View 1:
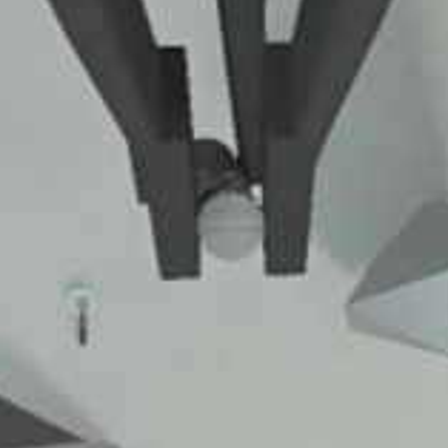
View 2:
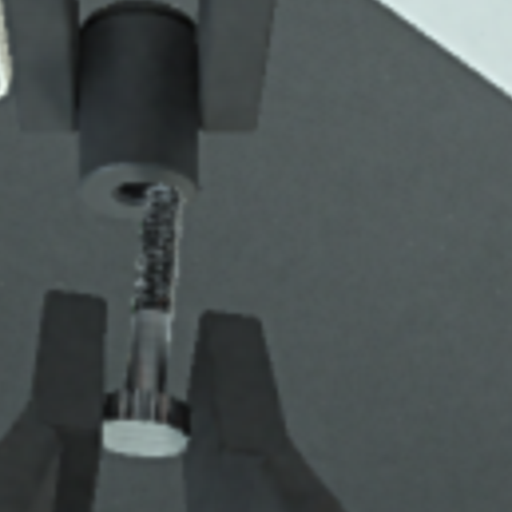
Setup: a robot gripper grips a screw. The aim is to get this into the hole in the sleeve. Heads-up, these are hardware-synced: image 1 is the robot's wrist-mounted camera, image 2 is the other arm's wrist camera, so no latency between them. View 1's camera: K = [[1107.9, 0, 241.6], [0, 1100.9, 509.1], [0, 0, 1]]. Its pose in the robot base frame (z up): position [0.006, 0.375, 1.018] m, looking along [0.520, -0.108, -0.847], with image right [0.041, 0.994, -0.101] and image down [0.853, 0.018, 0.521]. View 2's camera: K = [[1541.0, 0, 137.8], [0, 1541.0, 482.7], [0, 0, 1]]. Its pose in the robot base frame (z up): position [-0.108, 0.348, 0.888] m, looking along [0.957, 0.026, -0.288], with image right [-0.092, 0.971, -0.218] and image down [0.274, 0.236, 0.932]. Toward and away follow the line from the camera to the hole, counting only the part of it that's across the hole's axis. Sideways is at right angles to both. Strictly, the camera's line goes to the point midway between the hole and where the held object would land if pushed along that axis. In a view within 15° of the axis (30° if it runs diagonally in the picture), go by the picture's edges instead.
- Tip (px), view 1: (229, 185)
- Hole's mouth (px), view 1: (215, 202)
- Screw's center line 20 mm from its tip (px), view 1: (230, 209)
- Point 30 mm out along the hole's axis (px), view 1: (231, 248)
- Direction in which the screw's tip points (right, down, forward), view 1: [-0.02, -0.48, 0.87]
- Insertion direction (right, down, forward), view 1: [-0.12, -0.51, 0.85]
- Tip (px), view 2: (164, 194)
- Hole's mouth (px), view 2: (138, 194)
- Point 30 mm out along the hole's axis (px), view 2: (138, 418)
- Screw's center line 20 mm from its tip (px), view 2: (149, 340)
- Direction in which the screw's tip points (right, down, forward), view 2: [0.09, -0.94, 0.32]
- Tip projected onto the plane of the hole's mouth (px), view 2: (164, 181)
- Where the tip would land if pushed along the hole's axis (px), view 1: (228, 182)

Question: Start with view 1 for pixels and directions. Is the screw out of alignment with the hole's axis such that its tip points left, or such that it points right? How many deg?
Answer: 5° right

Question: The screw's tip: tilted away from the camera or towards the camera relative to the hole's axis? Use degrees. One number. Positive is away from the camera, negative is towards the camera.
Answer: 4

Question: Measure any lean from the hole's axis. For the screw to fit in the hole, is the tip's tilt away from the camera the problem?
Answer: Yes

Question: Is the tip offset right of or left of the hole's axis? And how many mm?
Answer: 4.0 mm right

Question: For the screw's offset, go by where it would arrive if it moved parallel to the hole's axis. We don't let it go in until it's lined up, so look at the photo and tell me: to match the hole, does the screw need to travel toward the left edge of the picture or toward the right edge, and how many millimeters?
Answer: Toward the left edge, 4.0 mm

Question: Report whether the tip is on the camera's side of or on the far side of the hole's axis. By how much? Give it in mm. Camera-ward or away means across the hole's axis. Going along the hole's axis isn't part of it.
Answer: 2.7 mm to the camera's side

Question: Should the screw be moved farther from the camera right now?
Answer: Yes
